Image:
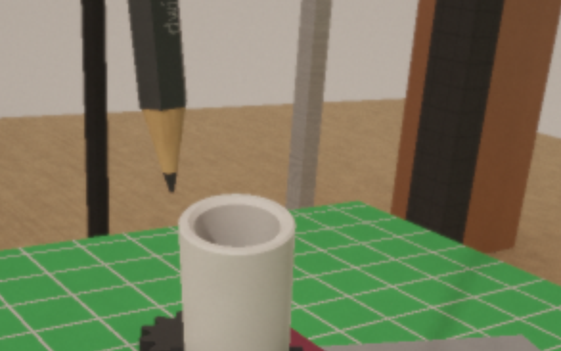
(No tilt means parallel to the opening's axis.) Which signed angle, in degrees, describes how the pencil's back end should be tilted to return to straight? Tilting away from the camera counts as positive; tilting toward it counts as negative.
-10°
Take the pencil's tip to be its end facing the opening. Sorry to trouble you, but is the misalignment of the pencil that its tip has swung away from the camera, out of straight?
No
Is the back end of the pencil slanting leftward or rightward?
It slants leftward.
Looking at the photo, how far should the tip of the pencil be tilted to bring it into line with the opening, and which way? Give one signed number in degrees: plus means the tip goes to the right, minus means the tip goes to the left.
-3°
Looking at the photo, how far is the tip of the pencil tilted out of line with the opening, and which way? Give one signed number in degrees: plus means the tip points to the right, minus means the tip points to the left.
3°
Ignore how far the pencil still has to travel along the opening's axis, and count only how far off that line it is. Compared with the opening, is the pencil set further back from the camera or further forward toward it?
Further back
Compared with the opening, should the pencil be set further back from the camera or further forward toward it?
Further forward
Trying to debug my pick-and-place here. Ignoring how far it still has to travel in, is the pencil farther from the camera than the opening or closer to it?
Farther
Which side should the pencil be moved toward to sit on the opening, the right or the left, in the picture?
right
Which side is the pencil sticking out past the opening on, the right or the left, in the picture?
left
